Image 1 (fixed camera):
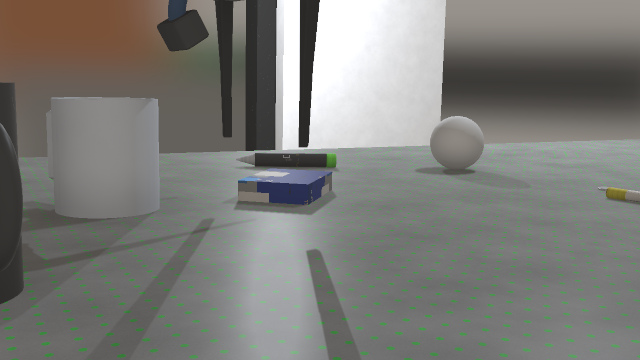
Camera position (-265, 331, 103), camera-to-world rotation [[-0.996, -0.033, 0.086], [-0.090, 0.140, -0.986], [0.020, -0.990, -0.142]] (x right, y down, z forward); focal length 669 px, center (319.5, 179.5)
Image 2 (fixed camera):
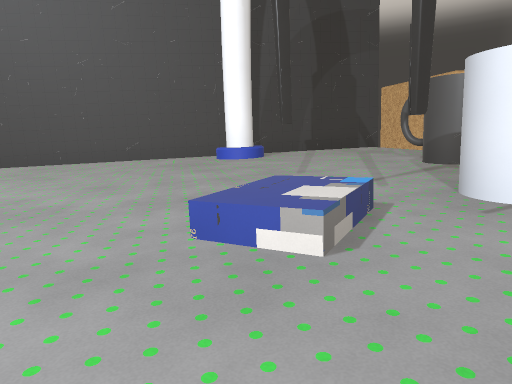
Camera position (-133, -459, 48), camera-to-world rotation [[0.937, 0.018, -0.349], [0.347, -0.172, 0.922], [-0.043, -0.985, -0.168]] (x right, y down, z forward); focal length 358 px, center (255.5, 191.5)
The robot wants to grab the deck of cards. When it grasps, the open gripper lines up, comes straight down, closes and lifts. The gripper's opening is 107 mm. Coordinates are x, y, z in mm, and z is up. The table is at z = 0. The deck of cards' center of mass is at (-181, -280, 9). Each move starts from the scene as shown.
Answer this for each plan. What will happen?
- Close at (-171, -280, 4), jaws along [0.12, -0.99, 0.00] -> It's held firmly, and lifts cleanly.
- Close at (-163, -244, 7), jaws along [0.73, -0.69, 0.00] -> It slips out as the fingers close.
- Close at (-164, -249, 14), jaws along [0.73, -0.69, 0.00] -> It slips out as the fingers close.
